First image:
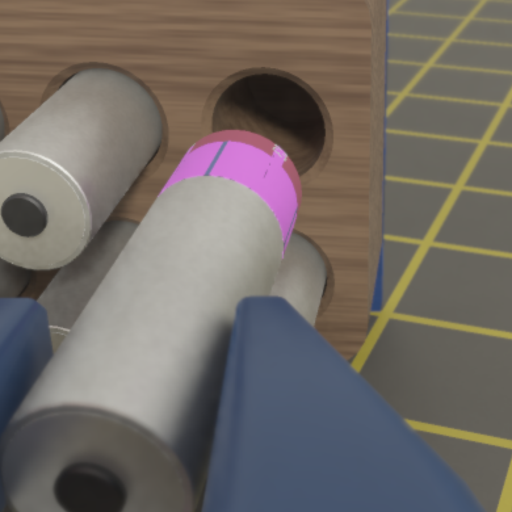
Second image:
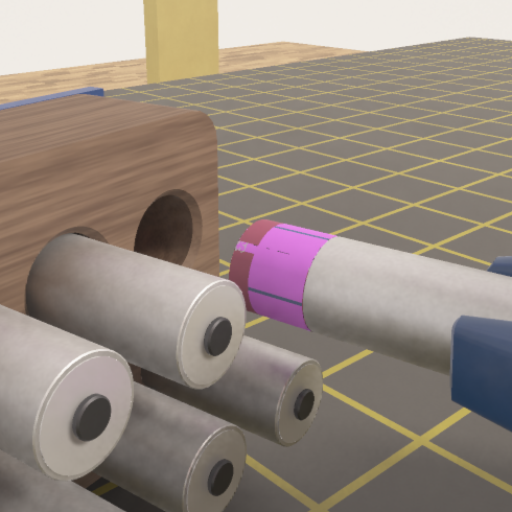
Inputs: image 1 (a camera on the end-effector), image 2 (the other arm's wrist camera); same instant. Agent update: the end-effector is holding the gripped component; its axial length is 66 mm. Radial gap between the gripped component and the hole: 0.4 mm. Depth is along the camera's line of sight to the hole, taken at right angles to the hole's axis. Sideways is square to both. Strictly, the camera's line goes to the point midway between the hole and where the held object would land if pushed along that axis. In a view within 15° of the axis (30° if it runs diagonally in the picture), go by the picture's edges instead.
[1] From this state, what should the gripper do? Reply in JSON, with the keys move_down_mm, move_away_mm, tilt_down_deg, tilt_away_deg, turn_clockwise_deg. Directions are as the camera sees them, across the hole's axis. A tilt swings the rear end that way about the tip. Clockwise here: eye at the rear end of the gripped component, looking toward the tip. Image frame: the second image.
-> {"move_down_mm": -0.1, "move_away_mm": 0.0, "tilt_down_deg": 0, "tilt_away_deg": 0, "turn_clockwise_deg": 0}
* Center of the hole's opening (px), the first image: [266, 133]
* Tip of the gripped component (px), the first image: [240, 188]
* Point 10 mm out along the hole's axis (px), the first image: [255, 156]
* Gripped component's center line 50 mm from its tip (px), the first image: [141, 389]
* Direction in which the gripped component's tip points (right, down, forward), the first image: [0.11, -0.51, 0.86]
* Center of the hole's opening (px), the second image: [169, 240]
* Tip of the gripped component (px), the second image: [255, 264]
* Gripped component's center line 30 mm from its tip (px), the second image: [395, 303]
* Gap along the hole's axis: 22.2 mm
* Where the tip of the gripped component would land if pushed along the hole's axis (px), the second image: [169, 240]
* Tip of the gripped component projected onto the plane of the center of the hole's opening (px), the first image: [266, 133]
